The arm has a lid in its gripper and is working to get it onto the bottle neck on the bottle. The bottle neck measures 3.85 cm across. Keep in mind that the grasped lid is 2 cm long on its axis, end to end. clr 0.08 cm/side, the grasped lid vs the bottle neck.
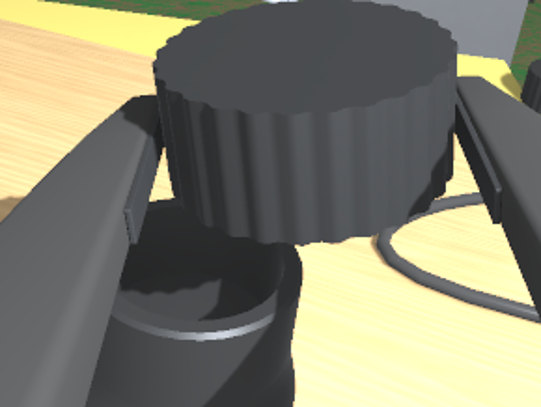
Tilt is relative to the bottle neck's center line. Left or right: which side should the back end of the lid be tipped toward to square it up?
Right
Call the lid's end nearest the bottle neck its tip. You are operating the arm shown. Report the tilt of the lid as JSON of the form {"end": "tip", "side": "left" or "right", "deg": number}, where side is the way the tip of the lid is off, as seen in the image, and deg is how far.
{"end": "tip", "side": "right", "deg": 11.2}
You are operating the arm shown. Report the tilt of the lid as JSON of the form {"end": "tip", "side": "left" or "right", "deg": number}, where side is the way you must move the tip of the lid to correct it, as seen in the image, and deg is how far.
{"end": "tip", "side": "left", "deg": 11.2}
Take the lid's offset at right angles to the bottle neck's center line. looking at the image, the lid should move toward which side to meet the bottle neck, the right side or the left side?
the left side
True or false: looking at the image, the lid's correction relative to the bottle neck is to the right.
False
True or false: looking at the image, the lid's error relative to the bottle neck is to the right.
True
